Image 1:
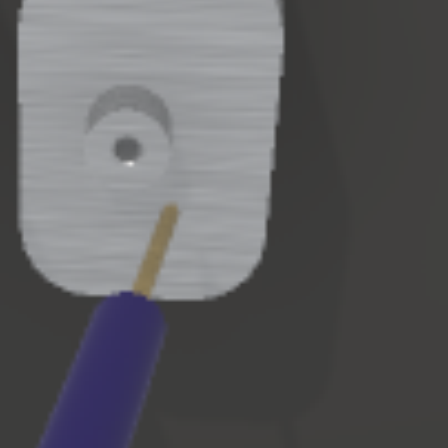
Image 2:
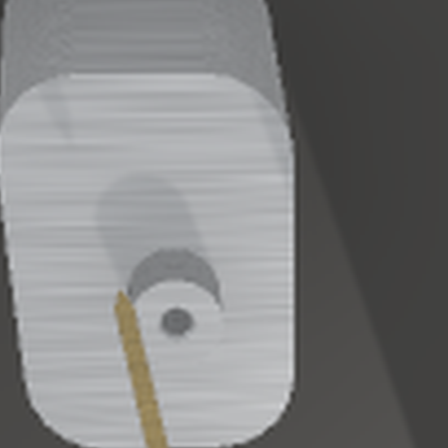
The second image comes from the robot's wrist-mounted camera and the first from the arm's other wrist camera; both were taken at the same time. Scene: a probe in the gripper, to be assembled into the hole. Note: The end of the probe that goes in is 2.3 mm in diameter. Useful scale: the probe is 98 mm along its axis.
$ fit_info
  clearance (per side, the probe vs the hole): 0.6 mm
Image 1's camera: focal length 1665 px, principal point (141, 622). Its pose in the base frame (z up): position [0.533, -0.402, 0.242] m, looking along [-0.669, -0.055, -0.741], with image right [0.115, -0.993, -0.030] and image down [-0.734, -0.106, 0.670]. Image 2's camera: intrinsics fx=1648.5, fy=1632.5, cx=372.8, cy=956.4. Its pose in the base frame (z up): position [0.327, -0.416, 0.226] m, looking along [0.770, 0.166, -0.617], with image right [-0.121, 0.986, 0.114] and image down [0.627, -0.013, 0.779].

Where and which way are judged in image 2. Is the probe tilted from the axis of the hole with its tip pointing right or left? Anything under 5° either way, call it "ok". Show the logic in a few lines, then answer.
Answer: Tip at (119, 290)
20 mm back along its center line: (147, 406)
If it were straight, that would be at (123, 387)
The difference has a component of 22.9 px right
At about 9.3 px/mm, that's 22.9 / 9.3 = 2.5 mm
Its tail end leans asin(2.5 / 20) = 7° that way, so its tip points left
So: Left

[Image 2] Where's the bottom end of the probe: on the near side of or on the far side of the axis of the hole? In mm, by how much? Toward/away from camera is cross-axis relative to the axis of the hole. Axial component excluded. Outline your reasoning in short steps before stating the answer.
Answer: Image 2: tip at (119, 290), hole at (176, 324)
Image 1: tip at (173, 203), hole at (127, 151)
Let g be the gap along the axis, d the offset away from image 2's camera, and s the offset to the right in image 2
s ≈ -6.4 mm
In image 2 it looks -3.9 mm out along the axis: 0.5 g + 0.86 d + 0.03 s = -3.9
In image 1 it looks 6.0 mm out along the axis: 0.45 g - 0.89 d + 0.03 s = 6.0
Solving: g = 2.4 mm, d = -5.7 mm
So: Near side, 5.7 mm

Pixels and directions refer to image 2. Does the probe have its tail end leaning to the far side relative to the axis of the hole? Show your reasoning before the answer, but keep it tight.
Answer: If it were straight, the probe would be seen about 29° from end-on
It's seen about 37° from end-on
Its tail end leans 37 - 29 = 8° to the far side, so its tip points to the near side
So: Yes

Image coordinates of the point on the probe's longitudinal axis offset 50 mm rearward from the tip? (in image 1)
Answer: (111, 372)

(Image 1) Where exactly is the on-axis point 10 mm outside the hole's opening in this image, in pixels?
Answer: (124, 188)

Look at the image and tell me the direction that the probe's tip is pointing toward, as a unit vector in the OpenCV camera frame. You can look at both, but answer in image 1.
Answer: [0.15, -0.56, 0.82]

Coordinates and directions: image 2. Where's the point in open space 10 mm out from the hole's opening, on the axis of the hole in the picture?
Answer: (180, 370)

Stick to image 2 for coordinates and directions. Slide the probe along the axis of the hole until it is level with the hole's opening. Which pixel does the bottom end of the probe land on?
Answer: (119, 279)

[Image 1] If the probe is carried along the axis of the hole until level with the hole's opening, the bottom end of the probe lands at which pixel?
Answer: (174, 194)

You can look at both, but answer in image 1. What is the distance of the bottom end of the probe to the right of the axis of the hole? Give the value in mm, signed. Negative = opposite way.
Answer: 6.4

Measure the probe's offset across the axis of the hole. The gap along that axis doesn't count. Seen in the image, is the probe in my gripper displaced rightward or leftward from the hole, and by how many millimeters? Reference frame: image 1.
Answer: Rightward, 6.4 mm
